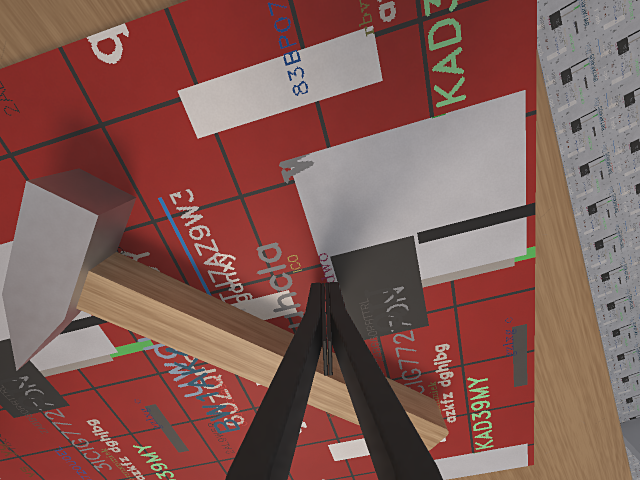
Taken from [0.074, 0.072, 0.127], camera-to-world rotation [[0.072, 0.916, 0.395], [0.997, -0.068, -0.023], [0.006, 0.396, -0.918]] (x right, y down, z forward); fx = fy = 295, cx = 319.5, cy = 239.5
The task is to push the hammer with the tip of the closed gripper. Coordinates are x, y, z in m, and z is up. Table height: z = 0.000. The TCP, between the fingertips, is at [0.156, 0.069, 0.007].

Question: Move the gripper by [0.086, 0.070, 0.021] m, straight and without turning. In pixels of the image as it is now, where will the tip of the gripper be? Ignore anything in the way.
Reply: [469, 448]

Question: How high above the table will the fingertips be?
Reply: 0.028 m

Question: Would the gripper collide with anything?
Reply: No.

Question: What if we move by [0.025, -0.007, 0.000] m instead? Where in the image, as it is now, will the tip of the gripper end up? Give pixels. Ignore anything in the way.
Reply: [314, 338]

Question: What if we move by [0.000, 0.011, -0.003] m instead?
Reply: [348, 292]
